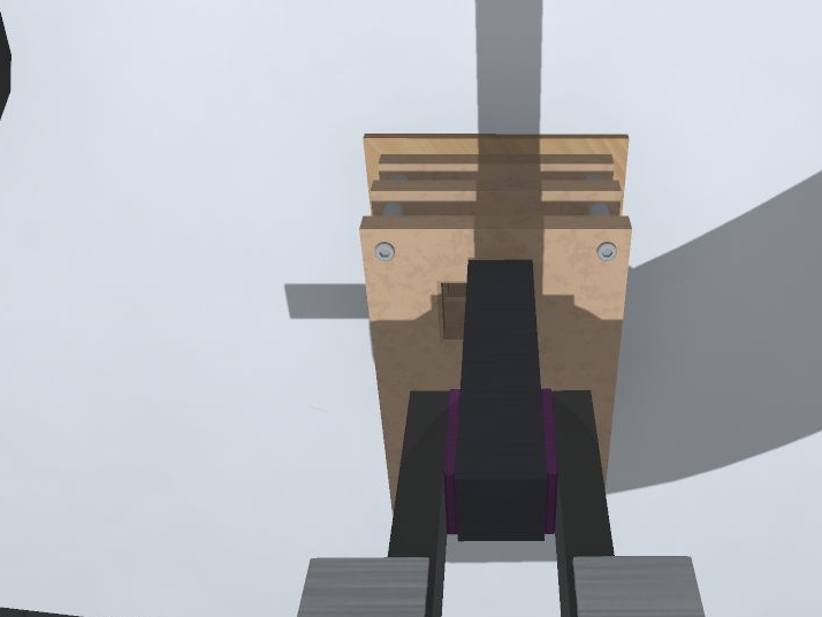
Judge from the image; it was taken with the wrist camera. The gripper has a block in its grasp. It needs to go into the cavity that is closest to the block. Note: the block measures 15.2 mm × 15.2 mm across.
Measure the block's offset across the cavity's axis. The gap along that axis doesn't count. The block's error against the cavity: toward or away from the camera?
Toward

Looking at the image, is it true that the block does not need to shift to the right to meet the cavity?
Yes
